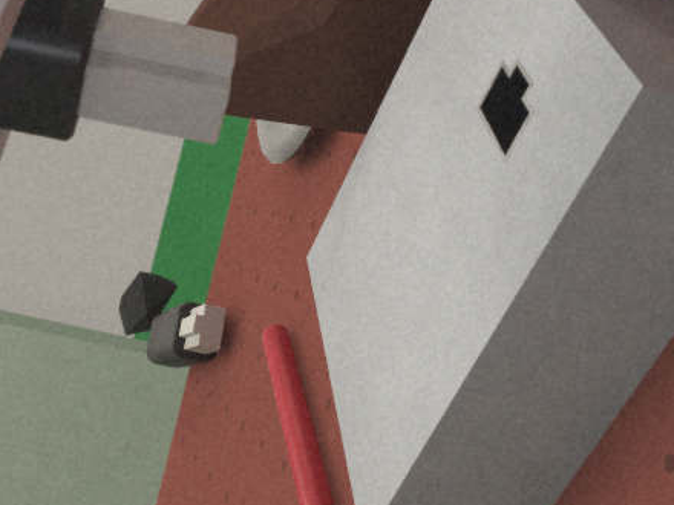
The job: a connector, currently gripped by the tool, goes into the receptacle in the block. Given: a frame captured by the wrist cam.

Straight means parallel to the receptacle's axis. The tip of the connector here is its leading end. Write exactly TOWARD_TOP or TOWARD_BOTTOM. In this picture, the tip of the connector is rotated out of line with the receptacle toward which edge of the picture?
TOWARD_TOP
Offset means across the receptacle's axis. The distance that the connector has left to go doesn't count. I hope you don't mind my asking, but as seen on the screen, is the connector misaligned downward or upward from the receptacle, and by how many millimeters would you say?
Downward, 6.7 mm
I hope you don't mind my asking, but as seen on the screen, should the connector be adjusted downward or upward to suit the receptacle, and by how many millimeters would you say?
Upward, 6.7 mm
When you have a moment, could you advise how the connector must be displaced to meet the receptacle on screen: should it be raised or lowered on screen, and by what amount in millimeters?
Raised, 6.7 mm
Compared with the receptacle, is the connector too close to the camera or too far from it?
Too close
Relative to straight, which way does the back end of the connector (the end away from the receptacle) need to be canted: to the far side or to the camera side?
Camera side
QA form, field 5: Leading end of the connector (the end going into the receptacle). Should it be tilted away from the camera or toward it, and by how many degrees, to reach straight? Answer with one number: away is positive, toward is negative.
8°
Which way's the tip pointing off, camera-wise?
Toward the camera.
